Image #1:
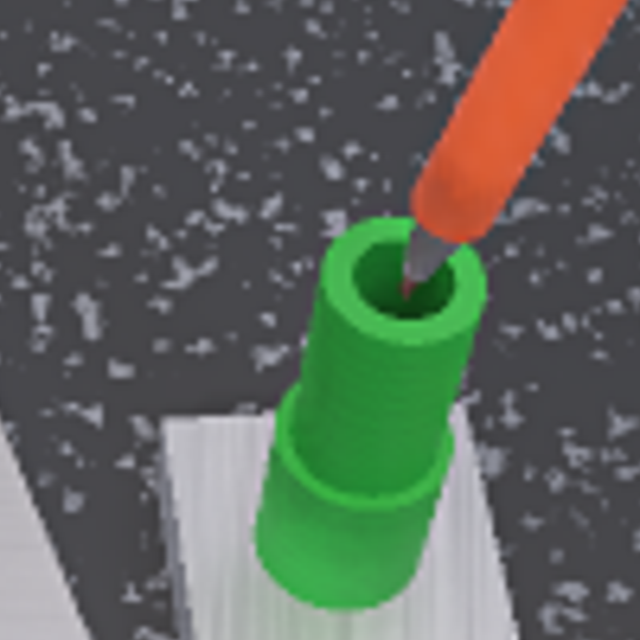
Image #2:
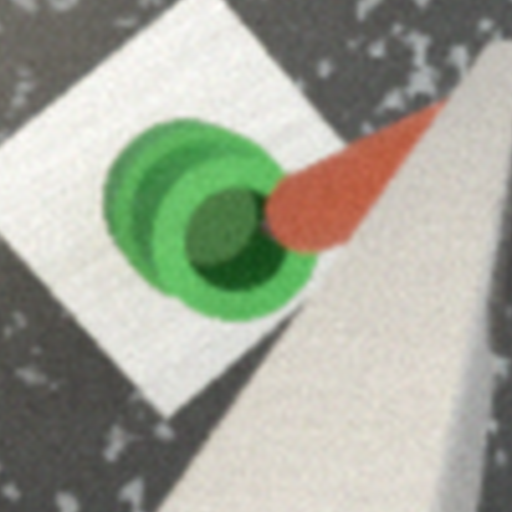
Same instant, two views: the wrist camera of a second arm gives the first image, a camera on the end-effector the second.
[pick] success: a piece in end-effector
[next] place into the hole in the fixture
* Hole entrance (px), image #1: (404, 279)
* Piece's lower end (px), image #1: (403, 292)
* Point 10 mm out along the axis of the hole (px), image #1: (416, 230)
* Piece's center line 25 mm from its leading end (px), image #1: (457, 197)
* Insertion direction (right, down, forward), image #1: [0.01, 0.58, 0.81]
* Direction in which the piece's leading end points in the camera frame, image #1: [-0.07, 0.43, 0.90]
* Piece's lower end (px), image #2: (265, 228)
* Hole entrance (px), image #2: (237, 239)
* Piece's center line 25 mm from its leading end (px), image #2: (313, 209)
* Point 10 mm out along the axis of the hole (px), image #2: (247, 247)
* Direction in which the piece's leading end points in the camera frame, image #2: [-0.40, 0.13, 0.91]
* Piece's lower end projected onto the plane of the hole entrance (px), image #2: (264, 227)
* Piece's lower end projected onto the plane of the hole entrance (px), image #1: (401, 300)

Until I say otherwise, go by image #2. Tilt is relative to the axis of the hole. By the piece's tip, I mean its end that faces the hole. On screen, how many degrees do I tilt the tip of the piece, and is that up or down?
10°, up

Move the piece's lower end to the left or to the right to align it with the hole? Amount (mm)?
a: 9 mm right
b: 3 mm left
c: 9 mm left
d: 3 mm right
b

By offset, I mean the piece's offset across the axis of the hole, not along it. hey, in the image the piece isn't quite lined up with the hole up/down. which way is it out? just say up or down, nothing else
up

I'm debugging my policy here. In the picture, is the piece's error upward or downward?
Upward

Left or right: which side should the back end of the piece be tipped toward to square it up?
Left
